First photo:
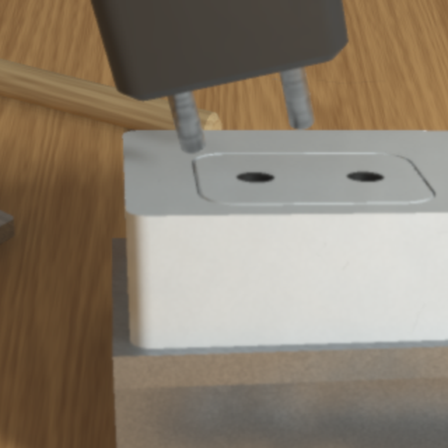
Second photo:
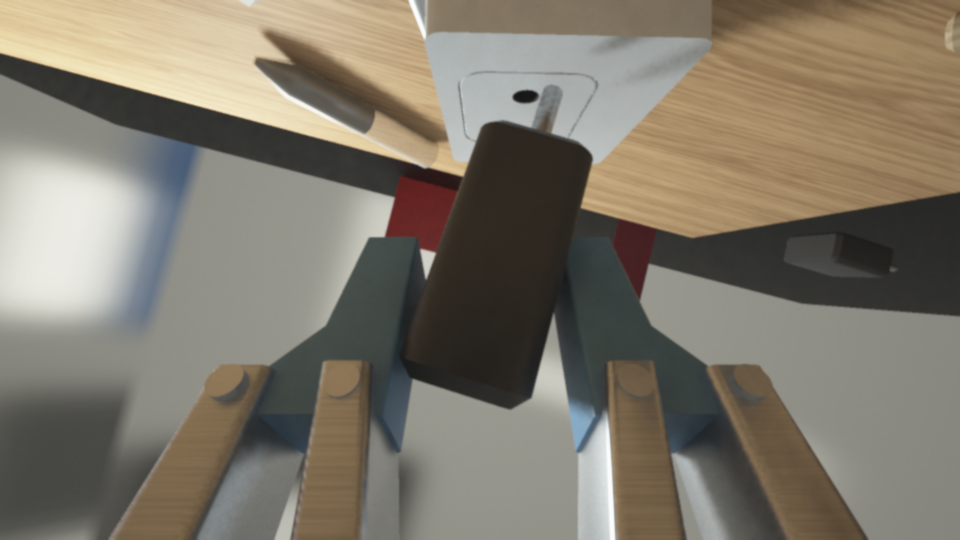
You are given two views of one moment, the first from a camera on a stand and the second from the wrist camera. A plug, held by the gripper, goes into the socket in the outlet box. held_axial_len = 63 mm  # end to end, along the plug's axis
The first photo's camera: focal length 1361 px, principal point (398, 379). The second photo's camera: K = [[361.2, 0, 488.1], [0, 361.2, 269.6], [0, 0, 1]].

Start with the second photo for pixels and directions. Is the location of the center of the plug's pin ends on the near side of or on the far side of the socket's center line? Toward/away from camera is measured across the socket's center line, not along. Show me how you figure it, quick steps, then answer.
The second photo: tip at (545, 120), socket at (521, 115)
The first photo: tip at (248, 136), socket at (310, 177)
Let g be the gap along the axis, d the offset away from the second photo's camera, and s the offset to the right in the second photo
s ≈ 5.8 mm
In the second photo it looks 1.2 mm out along the axis: 0.91 g + 0.42 d - 0.01 s = 1.2
In the first photo it looks -10.8 mm across the axis (right is positive): 0.96 d - 0.26 s = -10.8
Solving: g = 5.8 mm, d = -9.7 mm
Answer: Near side

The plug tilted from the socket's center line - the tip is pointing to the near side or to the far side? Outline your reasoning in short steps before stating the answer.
If it were straight, the plug would be seen about 66° from end-on
It's seen about 52° from end-on
Its rear end leans 66 - 52 = 14° to the near side, so its tip points to the far side
Answer: Far side

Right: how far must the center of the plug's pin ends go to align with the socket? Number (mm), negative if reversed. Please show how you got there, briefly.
Tip at (545, 120), socket at (521, 115)
Gap along the axis ≈ 5.9 mm
Pushed straight in, it lands at (545, 95)
Its miss has a component of 23.4 px right
Scale that way ≈ 4.01 px/mm
Offset = 23.4 / 4.01 = 5.8 mm
Answer: -5.8

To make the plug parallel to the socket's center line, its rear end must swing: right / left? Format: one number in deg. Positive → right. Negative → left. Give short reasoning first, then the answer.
Tip at (545, 120)
50 mm back along its center line: (483, 322)
If it were straight, that would be at (542, 332)
The difference has a component of 57.2 px left
At about 4.61 px/mm, that's 57.2 / 4.61 = 12.4 mm
Its rear end leans asin(12.4 / 50) = 14° that way, so its tip points right
Answer: 14
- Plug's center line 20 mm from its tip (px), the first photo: (225, 31)
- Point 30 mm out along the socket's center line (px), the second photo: (520, 227)
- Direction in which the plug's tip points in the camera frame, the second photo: [0.29, -0.92, 0.25]
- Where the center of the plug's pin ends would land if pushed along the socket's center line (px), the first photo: (248, 170)

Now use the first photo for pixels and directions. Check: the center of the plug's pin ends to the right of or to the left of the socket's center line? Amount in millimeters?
Left, 10.8 mm

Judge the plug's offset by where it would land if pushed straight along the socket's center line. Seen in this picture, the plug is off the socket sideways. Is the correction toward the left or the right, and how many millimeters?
Toward the right, 10.8 mm
